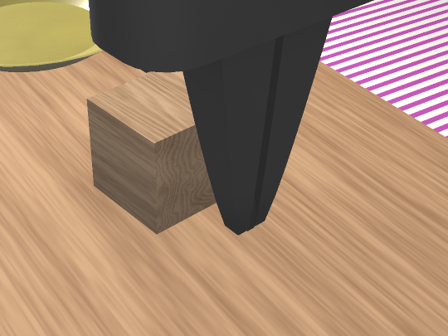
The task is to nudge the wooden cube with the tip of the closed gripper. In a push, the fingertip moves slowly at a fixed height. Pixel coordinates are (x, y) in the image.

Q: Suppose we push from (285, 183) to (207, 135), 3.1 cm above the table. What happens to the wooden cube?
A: It slides, and turns counterclockwise by about 10° (seen from above).
